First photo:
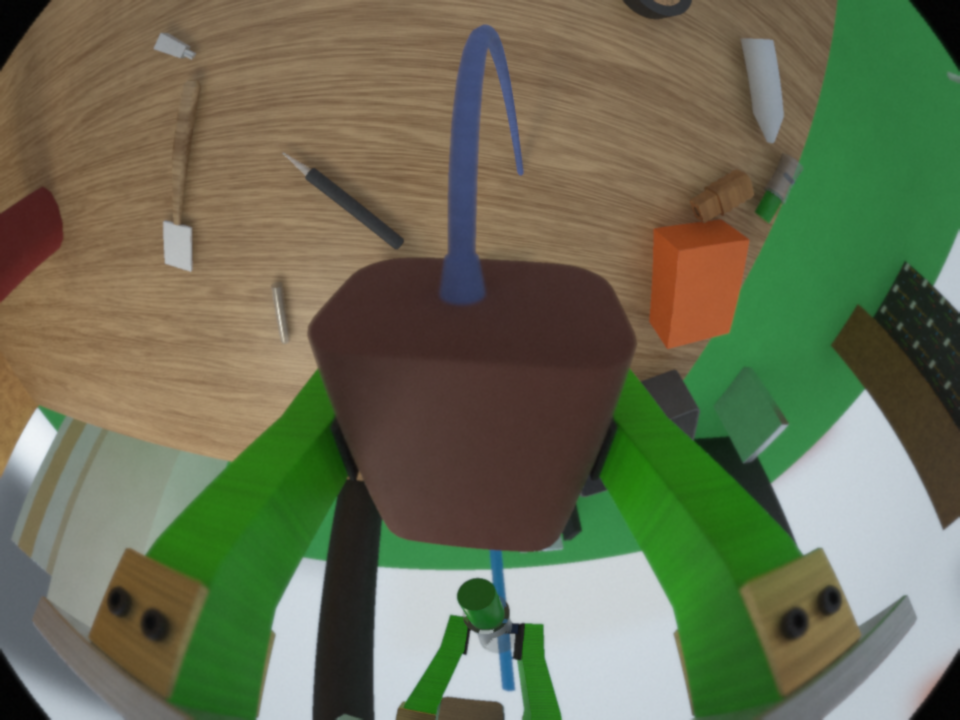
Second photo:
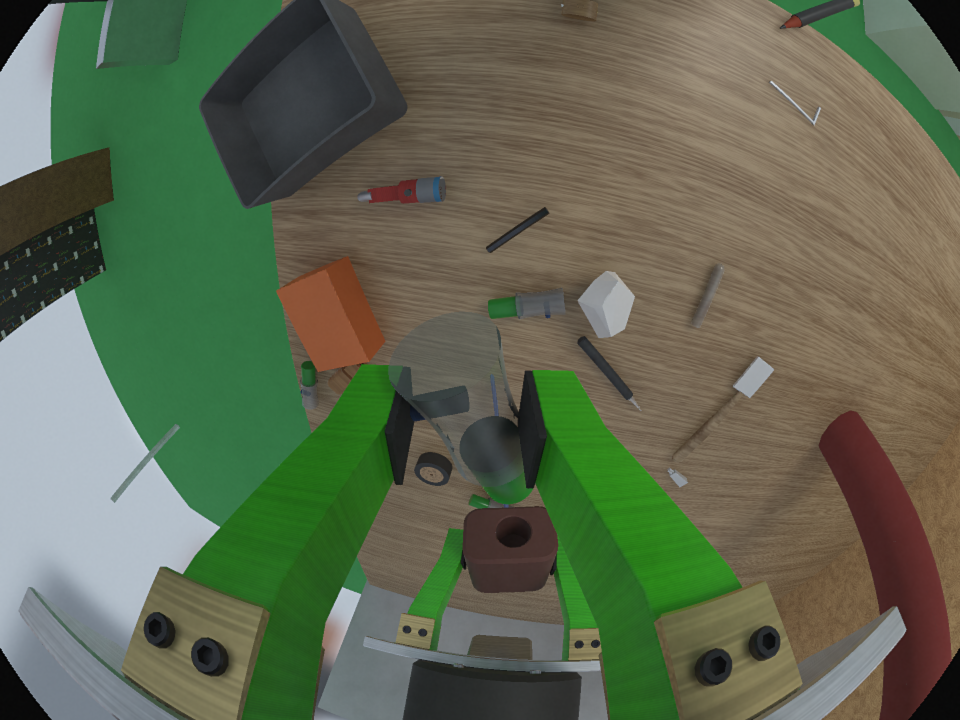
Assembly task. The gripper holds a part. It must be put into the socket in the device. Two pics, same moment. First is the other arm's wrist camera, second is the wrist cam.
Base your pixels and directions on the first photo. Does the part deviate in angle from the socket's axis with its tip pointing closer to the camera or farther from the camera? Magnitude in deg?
Farther, 11.7°

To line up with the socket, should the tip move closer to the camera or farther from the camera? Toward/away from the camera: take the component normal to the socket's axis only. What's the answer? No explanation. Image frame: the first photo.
Farther

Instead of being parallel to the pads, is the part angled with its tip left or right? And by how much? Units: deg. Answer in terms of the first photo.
Left, 18.4°

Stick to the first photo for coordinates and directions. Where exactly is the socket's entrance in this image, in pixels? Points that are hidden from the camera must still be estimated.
(469, 493)

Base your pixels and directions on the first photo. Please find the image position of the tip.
(475, 593)

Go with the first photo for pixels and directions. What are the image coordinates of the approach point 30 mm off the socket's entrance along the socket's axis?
(471, 536)

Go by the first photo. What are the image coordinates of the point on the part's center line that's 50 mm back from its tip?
(495, 630)

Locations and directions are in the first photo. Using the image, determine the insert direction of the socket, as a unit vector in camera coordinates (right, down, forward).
[0.00, -0.79, -0.62]

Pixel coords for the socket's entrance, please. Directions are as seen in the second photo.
(513, 531)

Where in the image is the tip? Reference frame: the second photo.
(510, 480)

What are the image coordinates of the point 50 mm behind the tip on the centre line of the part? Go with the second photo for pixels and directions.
(459, 385)

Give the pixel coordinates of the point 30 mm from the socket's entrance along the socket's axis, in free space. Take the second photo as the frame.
(514, 501)

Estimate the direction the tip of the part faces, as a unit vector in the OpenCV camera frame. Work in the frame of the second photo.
[0.27, 0.66, 0.70]

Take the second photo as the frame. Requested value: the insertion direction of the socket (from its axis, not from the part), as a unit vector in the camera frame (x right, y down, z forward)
[0.06, 0.80, 0.60]

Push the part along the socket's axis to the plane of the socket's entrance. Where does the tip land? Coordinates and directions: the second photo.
(509, 553)

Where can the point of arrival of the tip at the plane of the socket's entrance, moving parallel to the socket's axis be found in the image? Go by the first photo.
(473, 534)
